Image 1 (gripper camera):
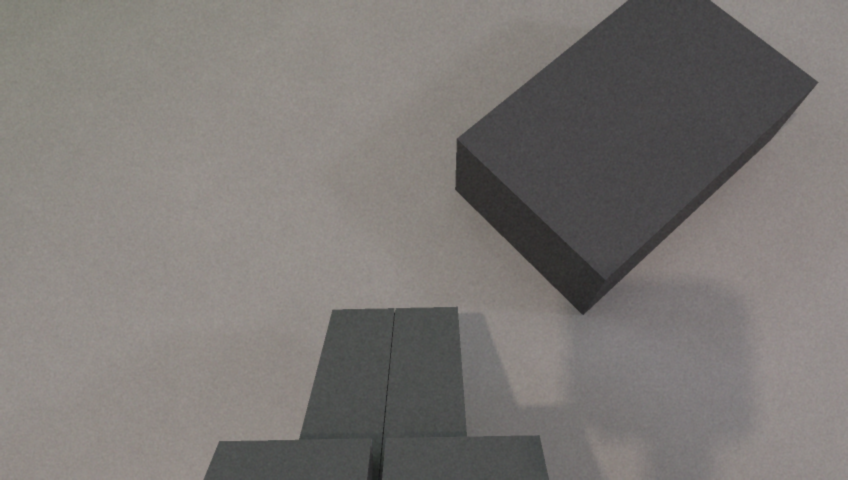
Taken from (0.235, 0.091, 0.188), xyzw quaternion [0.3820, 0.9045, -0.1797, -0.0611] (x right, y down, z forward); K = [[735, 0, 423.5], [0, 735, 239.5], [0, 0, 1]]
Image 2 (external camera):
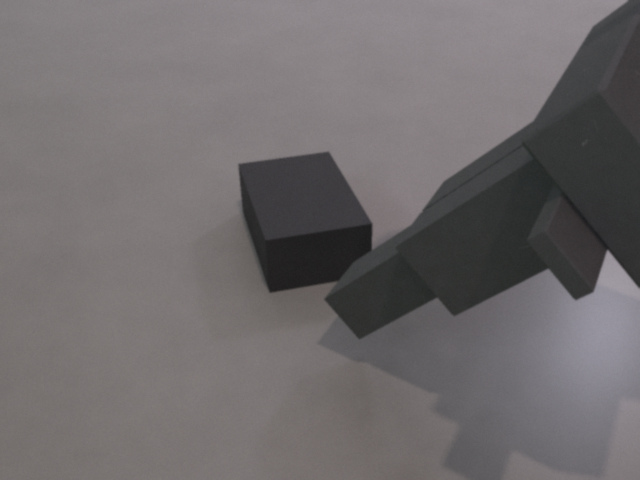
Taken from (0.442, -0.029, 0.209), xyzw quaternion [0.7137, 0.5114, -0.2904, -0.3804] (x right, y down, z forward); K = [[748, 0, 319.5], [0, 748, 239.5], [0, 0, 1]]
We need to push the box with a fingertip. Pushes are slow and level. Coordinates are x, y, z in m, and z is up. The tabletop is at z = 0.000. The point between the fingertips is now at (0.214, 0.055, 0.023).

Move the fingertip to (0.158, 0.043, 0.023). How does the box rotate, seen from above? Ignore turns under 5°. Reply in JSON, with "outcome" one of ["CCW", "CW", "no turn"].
{"outcome": "CW"}

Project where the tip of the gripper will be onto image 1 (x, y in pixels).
(520, 157)

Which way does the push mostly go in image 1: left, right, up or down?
up

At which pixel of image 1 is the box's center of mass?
(625, 139)

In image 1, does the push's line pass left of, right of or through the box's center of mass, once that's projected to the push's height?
Left of it

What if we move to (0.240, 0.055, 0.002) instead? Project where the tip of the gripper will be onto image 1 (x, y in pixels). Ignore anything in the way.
(328, 441)
